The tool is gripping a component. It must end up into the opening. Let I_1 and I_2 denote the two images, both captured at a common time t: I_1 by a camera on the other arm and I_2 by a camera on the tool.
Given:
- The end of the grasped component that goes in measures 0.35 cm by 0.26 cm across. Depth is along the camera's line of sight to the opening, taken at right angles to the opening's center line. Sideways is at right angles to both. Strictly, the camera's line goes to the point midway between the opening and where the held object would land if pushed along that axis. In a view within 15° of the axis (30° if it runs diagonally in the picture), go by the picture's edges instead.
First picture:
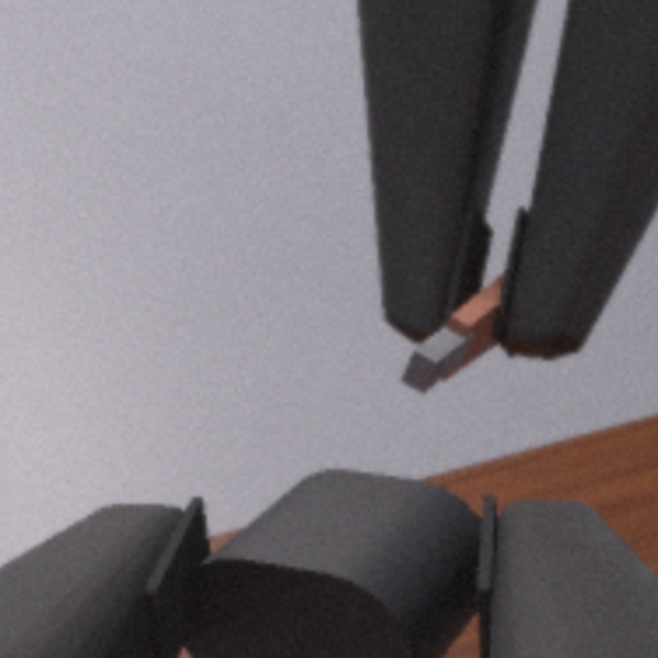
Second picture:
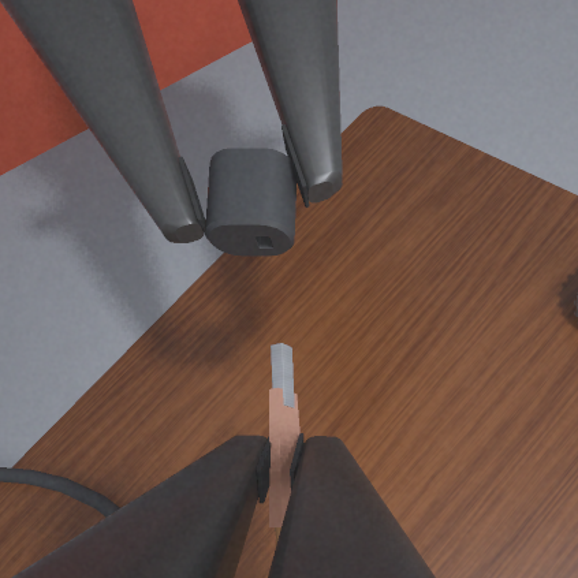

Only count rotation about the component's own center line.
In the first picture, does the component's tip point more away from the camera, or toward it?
Toward

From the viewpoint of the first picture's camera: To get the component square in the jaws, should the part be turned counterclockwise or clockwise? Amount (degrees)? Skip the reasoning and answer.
25° counterclockwise
